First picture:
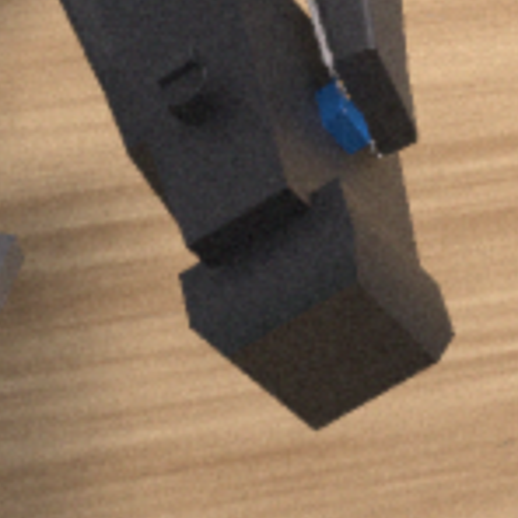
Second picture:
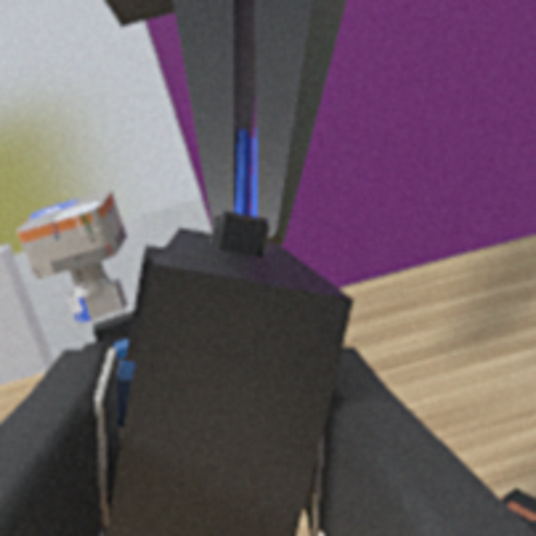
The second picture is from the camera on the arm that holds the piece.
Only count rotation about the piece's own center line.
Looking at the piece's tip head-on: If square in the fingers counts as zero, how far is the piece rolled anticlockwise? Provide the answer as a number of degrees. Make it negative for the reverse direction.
11
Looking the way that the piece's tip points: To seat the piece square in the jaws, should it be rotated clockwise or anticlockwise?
Anticlockwise
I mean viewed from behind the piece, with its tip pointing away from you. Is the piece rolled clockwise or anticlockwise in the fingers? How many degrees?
11° clockwise
